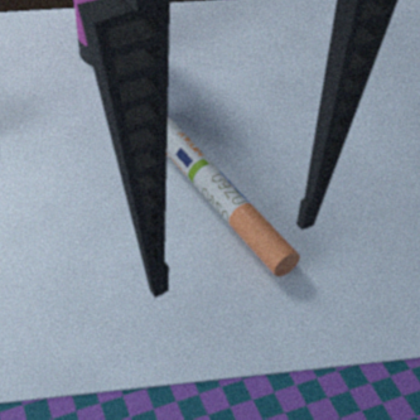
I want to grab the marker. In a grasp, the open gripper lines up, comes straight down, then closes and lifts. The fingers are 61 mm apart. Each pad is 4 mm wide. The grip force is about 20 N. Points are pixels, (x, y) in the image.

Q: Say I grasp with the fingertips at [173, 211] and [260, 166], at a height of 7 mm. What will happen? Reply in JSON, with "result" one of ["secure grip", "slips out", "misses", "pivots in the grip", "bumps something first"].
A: {"result": "secure grip"}
